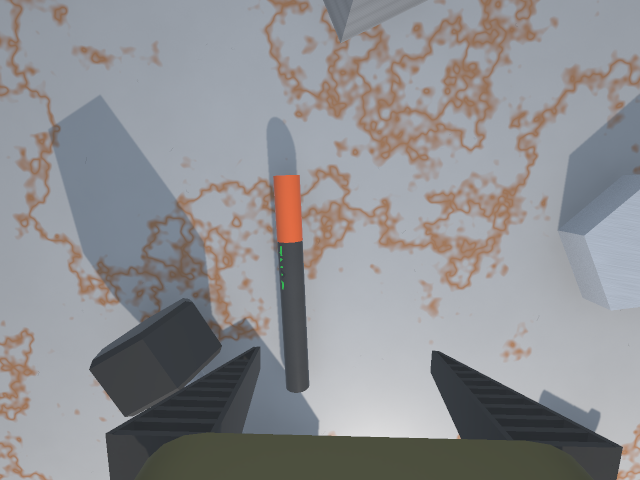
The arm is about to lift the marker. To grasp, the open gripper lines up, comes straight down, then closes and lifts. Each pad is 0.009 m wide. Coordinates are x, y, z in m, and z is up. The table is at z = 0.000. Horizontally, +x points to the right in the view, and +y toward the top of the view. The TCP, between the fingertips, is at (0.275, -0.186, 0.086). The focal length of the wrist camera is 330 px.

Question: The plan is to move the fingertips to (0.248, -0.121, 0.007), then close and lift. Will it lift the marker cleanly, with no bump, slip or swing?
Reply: Yes

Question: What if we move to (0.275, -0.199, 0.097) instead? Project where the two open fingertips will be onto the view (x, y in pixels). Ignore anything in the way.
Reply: (256, 401) and (437, 406)
